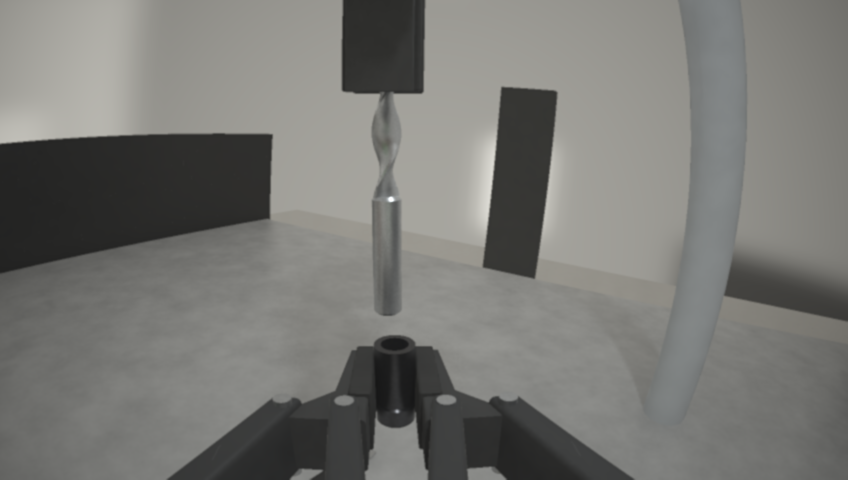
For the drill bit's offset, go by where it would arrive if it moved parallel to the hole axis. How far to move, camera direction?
1.1 mm toward the camera.
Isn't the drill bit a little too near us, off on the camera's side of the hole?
No
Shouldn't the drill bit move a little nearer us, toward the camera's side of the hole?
Yes
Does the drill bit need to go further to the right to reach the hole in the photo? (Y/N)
Y
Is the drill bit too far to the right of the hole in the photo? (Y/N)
N
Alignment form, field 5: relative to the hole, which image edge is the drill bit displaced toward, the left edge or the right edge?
Left edge
